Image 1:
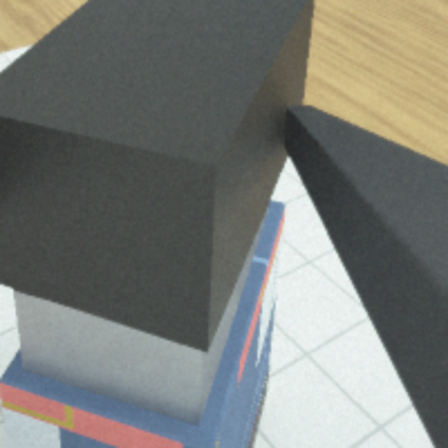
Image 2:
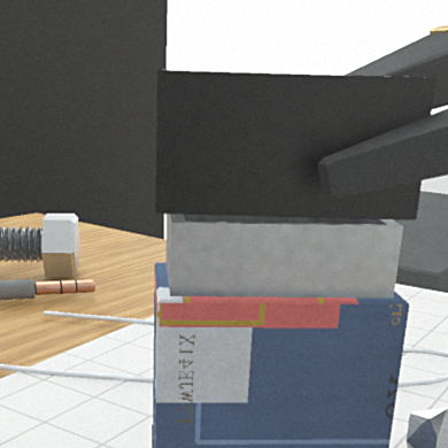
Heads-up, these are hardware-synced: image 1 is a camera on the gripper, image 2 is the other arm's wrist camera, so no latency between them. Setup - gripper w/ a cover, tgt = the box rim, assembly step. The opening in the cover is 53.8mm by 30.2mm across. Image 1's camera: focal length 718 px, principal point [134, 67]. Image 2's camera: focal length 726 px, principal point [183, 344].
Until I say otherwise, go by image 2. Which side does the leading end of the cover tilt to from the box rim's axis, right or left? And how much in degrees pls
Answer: 0.0 degrees
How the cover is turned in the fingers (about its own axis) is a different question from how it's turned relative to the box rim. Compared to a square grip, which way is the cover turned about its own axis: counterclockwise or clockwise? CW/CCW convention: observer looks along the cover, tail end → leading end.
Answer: clockwise
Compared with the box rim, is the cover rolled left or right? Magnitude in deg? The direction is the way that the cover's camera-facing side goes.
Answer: left, 2.7 degrees
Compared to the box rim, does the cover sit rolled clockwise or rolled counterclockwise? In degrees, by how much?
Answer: clockwise, 2.7 degrees
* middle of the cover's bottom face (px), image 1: [165, 193]
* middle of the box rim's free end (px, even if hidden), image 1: [162, 203]
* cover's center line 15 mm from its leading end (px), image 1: [165, 117]
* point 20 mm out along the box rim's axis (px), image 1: [163, 101]
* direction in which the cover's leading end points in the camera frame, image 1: [0.02, 0.88, 0.47]
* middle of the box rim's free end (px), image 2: [277, 212]
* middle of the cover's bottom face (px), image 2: [276, 203]
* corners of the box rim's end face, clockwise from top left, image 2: [166, 200], [366, 204], [403, 226], [171, 222]
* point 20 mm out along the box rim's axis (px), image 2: [283, 125]
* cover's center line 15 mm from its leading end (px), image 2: [281, 139]
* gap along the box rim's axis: 2.0 mm
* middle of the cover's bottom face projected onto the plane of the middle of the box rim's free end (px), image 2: [275, 212]
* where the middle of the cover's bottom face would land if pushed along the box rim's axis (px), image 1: [165, 202]
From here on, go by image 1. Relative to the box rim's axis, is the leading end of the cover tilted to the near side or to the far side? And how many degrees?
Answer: 0.0 degrees
